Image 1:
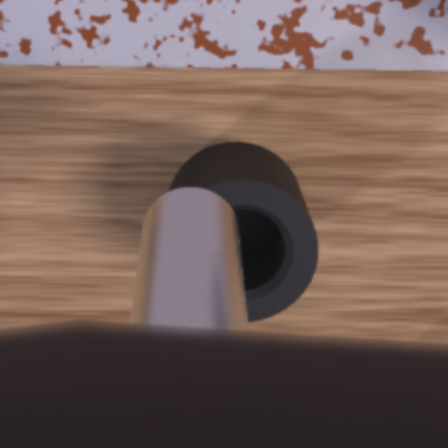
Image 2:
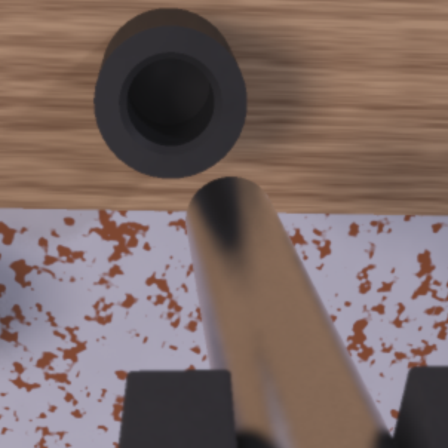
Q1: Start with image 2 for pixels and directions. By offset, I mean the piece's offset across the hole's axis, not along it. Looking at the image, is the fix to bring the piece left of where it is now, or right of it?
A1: The fix is to bring it left.
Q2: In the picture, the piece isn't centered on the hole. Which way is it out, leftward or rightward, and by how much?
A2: Rightward, 10.6 mm
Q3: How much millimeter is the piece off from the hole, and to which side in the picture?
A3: 10.6 mm to the right
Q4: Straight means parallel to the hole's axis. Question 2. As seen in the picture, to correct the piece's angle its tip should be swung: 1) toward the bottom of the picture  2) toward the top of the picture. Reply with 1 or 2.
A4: 2
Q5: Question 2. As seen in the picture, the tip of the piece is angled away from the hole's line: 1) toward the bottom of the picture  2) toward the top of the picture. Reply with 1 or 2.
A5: 1
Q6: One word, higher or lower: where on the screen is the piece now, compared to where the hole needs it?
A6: lower
